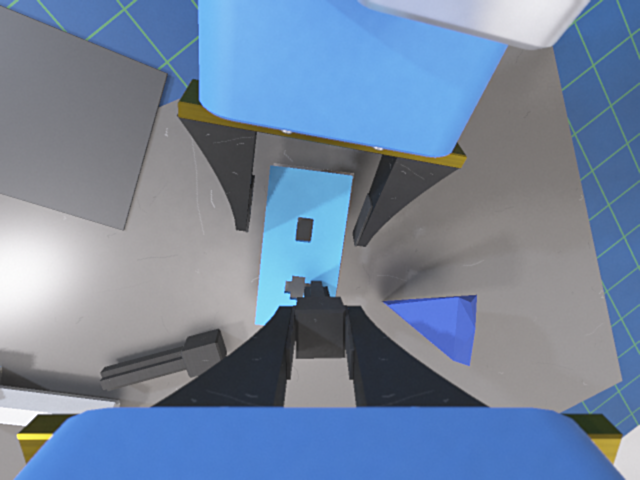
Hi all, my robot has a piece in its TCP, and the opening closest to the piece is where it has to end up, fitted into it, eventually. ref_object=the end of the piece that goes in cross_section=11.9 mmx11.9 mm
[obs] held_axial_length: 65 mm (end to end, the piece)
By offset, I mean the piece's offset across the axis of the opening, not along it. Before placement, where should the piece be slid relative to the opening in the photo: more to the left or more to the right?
It should be slid more to the left.
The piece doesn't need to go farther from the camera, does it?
No, it doesn't.
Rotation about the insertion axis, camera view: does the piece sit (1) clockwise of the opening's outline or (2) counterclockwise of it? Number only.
2
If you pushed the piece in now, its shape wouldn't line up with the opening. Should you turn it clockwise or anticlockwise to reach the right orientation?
Turn it clockwise.
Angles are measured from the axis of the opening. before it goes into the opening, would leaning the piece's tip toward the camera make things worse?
no
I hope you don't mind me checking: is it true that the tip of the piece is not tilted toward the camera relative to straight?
Yes
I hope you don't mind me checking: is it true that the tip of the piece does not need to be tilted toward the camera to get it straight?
No
